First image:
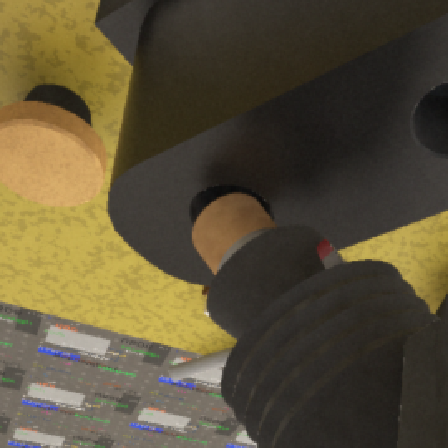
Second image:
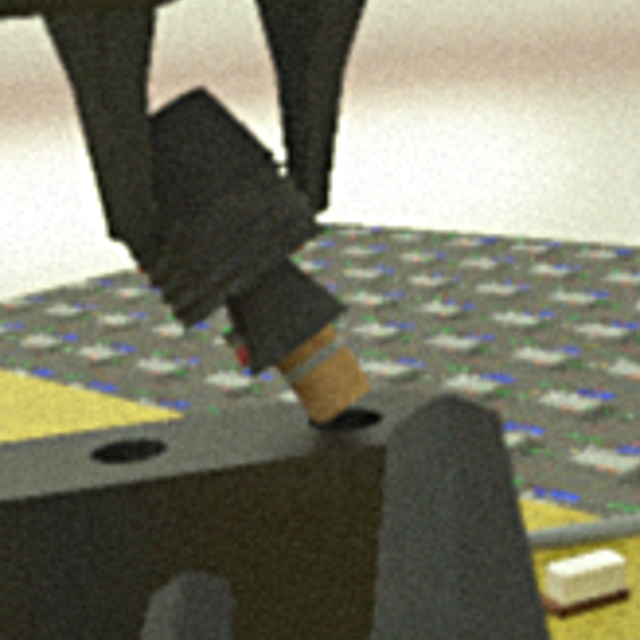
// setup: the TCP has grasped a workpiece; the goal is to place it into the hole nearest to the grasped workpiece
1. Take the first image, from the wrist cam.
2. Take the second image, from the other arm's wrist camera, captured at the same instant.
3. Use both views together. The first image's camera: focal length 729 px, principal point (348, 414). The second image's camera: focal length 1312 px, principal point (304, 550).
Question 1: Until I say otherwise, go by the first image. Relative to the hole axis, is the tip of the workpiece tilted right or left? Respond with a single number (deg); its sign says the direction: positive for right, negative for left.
-33
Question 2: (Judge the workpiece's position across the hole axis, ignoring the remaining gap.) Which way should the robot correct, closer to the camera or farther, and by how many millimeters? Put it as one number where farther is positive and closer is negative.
+2 mm
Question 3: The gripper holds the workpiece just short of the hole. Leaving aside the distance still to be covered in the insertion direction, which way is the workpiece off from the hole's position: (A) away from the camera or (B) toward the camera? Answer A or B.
B
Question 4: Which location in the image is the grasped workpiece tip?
(225, 224)
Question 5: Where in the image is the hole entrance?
(231, 216)
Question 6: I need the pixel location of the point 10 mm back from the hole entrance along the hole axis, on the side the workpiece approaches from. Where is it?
(227, 267)
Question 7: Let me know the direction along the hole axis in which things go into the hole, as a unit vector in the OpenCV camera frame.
[-0.01, -0.88, 0.47]
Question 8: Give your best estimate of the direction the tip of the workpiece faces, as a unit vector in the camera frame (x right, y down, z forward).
[-0.56, -0.74, 0.37]
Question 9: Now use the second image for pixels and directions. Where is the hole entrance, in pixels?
(345, 419)
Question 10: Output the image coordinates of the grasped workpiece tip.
(344, 404)
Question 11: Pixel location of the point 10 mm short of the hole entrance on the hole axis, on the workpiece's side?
(341, 361)
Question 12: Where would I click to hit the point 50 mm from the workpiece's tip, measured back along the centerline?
(162, 150)
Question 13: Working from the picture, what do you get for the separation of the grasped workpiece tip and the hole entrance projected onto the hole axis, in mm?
3 mm
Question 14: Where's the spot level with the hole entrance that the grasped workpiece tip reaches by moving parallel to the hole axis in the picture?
(346, 422)
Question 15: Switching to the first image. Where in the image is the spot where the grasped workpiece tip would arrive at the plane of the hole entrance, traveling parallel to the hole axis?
(227, 208)
